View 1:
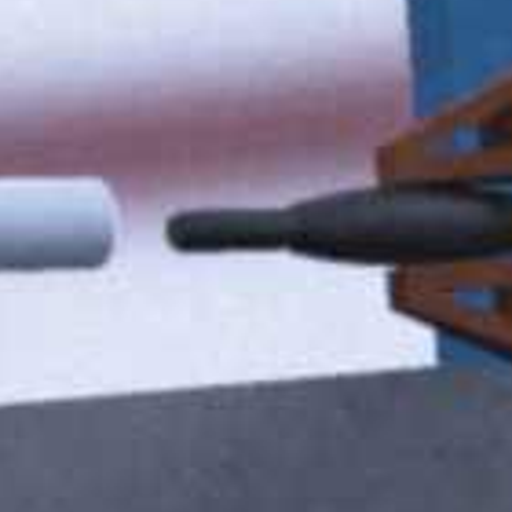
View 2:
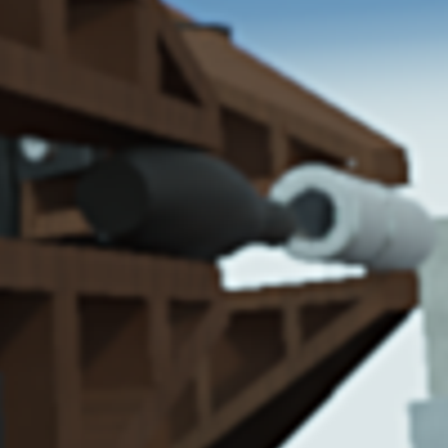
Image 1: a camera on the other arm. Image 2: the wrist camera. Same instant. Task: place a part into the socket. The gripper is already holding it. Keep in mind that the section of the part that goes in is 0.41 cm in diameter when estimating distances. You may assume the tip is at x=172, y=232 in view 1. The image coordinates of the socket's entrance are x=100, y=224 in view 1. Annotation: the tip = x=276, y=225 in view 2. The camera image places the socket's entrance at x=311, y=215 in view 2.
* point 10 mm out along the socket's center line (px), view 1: x=198, y=221
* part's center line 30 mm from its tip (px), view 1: x=447, y=225
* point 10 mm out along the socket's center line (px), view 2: x=282, y=209
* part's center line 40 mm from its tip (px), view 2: x=113, y=196
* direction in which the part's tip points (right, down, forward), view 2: [0.18, 0.00, 0.98]
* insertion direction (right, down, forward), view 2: [0.18, 0.00, 0.98]
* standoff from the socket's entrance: 6.5 mm
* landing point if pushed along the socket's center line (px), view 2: x=296, y=229
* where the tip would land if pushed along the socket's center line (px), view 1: x=107, y=234
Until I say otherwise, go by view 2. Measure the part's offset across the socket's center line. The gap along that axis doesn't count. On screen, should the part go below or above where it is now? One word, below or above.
above
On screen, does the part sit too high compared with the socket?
No
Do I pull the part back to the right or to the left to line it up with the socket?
right
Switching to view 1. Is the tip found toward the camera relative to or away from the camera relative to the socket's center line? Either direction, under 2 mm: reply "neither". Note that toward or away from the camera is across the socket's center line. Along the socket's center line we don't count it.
neither
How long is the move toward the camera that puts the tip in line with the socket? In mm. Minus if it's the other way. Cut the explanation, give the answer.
-1.5
